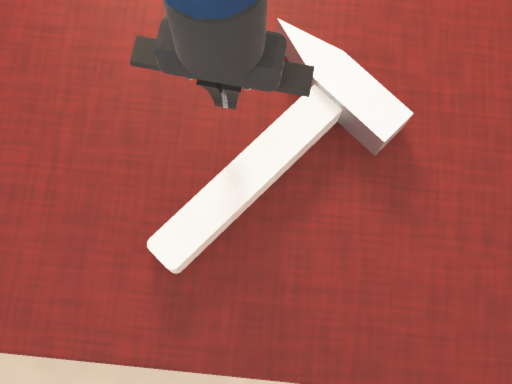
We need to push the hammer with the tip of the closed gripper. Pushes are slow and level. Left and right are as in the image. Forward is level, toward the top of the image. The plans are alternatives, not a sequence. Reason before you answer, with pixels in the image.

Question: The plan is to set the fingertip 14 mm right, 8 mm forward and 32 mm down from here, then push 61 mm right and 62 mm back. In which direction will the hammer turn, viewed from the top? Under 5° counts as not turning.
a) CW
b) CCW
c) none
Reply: Center of mass: (337, 98)
Path: (247, 113) to (331, 193)
Looking along the push, its line passes 55 mm right of the center of mass.
Pushing on the right turns it counterclockwise.
Answer: b

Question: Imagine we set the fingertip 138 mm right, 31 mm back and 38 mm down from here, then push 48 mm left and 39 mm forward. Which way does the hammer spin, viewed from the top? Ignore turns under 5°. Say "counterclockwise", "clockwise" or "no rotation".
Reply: Center of mass: (337, 98)
Path: (413, 165) to (347, 116)
Looking along the push, its line passes 2 mm left of the center of mass.
That leaves almost no lever to turn it.
Answer: no rotation

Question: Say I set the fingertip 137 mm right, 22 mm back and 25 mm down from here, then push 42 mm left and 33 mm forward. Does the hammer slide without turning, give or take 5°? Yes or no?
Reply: Center of mass: (337, 98)
Path: (416, 148) to (356, 105)
Looking along the push, its line passes 3 mm right of the center of mass.
That leaves almost no lever to turn it.
Answer: Yes

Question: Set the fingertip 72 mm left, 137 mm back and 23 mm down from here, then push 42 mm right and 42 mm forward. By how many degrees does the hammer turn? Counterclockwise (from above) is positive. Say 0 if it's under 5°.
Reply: Center of mass: (337, 98)
Path: (116, 309) to (181, 246)
Looking along the push, its line passes 1 mm right of the center of mass.
That leaves almost no lever to turn it.
Answer: 0

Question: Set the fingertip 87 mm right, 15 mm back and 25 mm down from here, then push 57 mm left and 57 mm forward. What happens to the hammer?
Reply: Center of mass: (337, 98)
Path: (346, 138) to (268, 66)
Looking along the push, its line passes 19 mm left of the center of mass.
Pushing on the left turns it clockwise.
Answer: It slides, and turns clockwise by about 60° (seen from above).

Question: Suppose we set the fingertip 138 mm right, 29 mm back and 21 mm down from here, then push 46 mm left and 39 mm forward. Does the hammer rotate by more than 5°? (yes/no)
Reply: Center of mass: (337, 98)
Path: (419, 155) to (352, 104)
The line of the push goes through the center of mass.
That leaves almost no lever to turn it.
Answer: no
